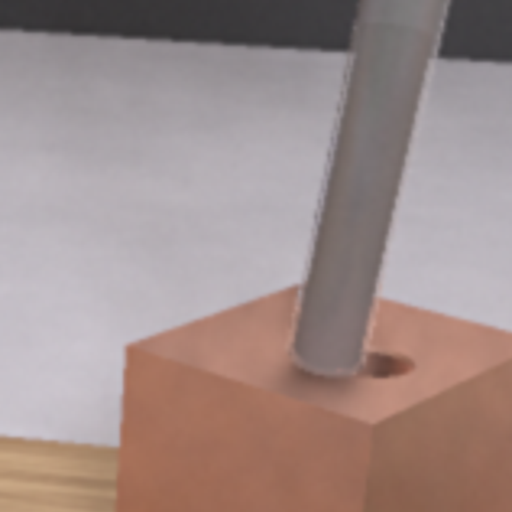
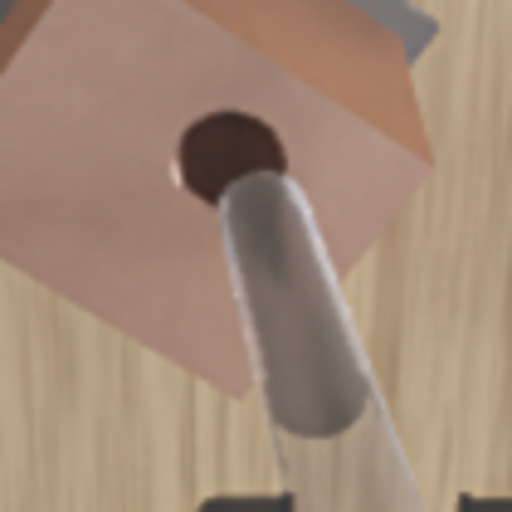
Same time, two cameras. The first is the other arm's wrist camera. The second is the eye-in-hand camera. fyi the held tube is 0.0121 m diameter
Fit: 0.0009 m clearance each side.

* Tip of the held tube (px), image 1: (324, 361)
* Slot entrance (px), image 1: (365, 360)
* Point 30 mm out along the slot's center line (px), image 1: (386, 175)
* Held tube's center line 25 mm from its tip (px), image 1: (357, 212)
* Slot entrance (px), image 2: (229, 163)
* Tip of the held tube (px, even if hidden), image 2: (262, 211)
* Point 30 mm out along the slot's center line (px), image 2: (227, 273)
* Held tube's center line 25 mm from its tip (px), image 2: (285, 287)
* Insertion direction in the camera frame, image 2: [-0.07, -0.28, 0.96]
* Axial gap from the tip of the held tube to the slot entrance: 0.9 mm
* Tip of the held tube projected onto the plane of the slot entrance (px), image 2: (262, 208)
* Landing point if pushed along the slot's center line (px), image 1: (323, 366)
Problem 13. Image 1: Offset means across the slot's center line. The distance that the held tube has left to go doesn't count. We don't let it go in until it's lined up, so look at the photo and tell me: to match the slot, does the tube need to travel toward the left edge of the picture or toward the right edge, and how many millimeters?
Toward the right edge, 6.3 mm
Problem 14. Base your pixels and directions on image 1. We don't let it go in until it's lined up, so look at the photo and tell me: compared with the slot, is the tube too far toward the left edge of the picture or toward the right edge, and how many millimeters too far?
Toward the left edge, 6.3 mm
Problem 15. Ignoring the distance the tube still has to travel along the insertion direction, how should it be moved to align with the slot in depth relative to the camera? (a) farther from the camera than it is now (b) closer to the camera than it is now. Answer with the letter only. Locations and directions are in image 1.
a
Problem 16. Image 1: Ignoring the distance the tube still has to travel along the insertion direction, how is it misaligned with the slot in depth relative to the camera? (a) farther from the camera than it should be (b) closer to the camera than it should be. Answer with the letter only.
b
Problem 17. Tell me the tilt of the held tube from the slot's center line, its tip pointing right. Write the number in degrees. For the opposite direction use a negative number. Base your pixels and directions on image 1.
-6
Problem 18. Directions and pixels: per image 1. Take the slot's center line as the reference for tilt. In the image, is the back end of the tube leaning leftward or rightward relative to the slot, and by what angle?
Rightward, 6°
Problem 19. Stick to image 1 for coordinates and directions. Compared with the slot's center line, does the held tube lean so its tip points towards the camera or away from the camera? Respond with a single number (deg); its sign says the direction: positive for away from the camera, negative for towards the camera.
5
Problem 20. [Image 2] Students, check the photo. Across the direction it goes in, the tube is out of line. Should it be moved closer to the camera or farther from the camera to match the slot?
Closer
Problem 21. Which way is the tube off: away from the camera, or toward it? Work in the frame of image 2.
away
